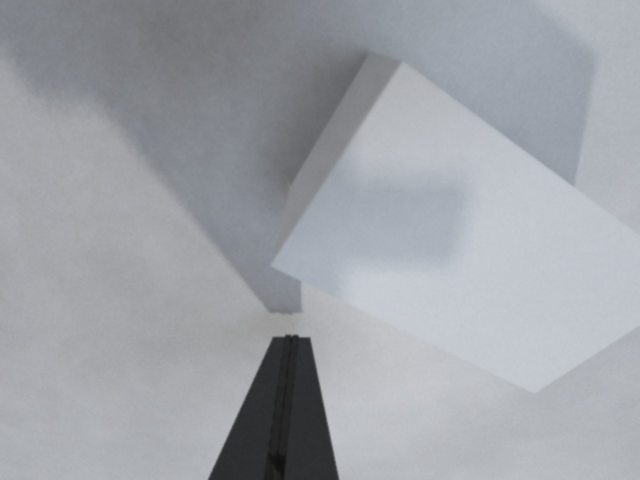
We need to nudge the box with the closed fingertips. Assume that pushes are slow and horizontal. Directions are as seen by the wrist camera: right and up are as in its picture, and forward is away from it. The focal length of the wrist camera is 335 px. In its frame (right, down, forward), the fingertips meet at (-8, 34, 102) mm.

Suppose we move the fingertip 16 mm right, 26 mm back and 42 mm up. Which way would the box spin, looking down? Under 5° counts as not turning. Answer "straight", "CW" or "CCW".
CW
